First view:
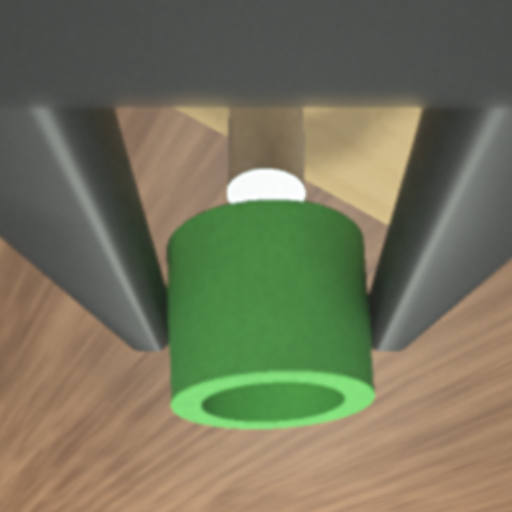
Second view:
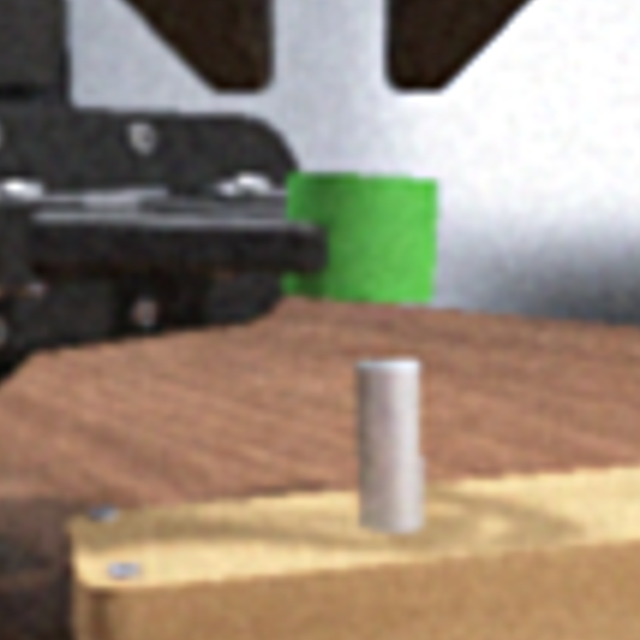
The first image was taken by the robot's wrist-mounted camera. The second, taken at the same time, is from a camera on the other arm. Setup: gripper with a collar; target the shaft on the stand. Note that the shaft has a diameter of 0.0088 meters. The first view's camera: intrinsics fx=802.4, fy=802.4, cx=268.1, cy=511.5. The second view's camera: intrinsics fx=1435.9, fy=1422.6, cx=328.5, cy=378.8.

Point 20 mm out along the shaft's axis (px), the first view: (265,357)
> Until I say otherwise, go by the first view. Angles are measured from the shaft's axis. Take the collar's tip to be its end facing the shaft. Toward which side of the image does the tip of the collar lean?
Left
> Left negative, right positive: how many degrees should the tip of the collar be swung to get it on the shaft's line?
3°
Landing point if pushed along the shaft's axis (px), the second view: (360,362)
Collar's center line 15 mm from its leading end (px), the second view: (363,189)
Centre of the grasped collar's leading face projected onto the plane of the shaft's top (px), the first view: (265,170)
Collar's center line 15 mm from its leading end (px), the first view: (271,384)
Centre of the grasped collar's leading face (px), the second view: (357,296)
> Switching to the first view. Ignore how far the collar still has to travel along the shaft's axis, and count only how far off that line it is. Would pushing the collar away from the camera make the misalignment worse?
No
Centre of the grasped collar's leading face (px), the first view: (265,248)
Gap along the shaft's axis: 9 mm
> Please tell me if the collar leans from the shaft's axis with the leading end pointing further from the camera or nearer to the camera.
Nearer
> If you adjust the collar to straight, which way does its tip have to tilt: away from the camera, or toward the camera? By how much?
Away from the camera, 4 degrees
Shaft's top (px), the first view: (266,194)
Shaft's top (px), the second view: (385,363)
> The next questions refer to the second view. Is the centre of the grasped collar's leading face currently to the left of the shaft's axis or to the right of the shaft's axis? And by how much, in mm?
Left, 4 mm
